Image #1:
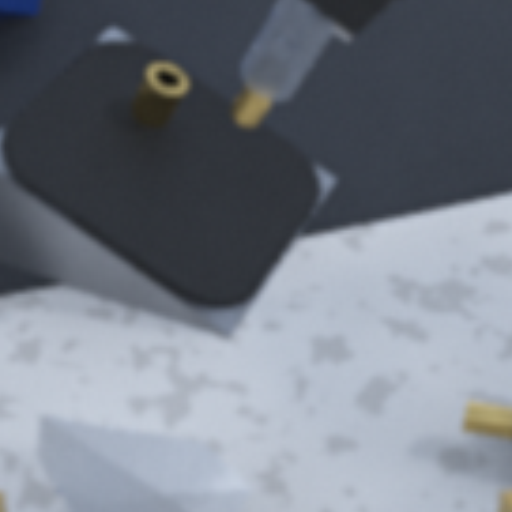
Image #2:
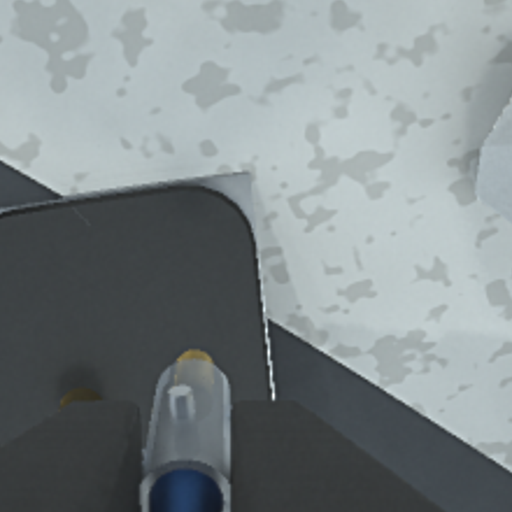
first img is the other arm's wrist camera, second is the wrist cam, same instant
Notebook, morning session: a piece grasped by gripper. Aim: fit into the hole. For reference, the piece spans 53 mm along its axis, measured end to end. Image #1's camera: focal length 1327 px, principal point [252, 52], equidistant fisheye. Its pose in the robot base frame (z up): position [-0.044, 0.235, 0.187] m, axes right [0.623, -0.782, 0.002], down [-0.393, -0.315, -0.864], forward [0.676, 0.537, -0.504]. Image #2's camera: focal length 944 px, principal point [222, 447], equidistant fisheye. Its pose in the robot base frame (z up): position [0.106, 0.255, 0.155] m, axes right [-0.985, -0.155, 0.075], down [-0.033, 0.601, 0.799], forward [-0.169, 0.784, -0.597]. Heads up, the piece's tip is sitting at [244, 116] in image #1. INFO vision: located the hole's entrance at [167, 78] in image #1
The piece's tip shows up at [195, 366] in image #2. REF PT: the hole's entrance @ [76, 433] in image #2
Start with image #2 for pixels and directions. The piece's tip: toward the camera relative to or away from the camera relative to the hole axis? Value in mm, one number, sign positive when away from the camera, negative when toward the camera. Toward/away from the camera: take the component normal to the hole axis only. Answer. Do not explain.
-23

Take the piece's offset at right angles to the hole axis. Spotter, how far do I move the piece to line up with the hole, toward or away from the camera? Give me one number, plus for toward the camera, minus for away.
-23 mm

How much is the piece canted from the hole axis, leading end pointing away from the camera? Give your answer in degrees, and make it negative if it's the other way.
0
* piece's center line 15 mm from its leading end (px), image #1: [286, 48]
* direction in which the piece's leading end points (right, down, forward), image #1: [-0.41, 0.70, 0.59]
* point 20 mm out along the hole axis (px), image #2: [61, 499]
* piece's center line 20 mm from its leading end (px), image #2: [190, 437]
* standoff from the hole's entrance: 21 mm
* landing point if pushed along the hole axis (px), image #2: [194, 311]
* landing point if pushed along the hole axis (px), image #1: [196, 198]

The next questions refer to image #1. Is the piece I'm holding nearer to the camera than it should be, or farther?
It's nearer than it should be.
